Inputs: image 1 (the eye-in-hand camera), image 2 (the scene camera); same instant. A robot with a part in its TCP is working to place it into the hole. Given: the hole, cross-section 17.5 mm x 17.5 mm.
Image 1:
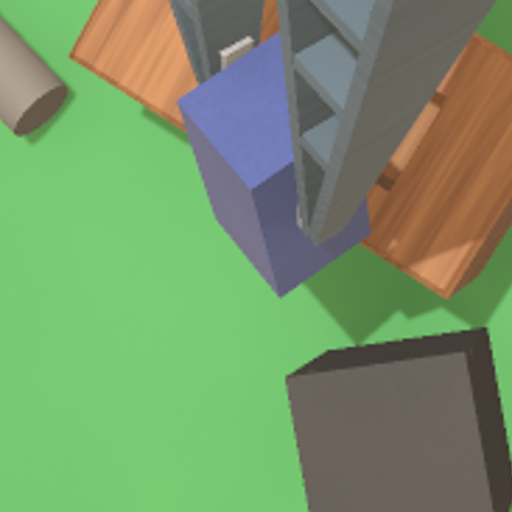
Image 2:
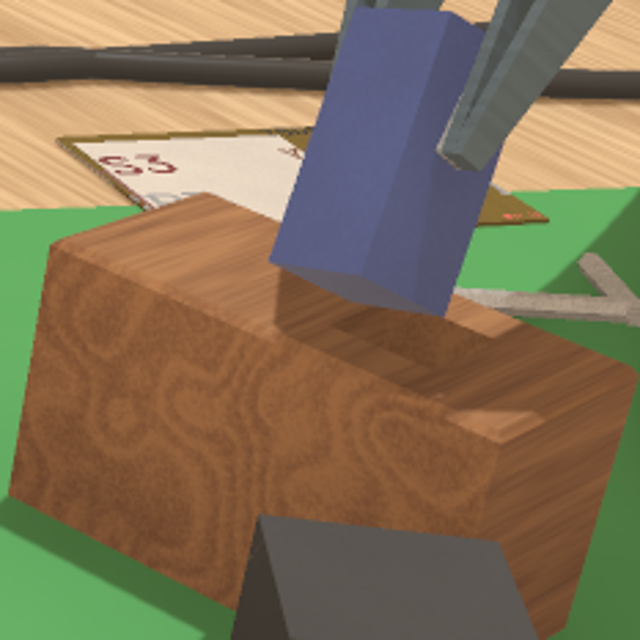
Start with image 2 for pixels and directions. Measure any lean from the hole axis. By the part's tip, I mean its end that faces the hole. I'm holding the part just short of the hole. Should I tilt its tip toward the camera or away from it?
Away from the camera.

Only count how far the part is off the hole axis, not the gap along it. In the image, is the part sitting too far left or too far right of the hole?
Left

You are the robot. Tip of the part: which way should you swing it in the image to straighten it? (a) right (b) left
a

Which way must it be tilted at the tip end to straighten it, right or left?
right

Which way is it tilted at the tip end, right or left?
left

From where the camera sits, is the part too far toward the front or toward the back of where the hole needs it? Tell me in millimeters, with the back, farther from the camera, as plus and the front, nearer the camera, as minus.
-17.6 mm

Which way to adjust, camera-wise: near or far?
Far.

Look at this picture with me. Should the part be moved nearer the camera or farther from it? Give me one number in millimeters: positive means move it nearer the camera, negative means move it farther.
-17.6 mm
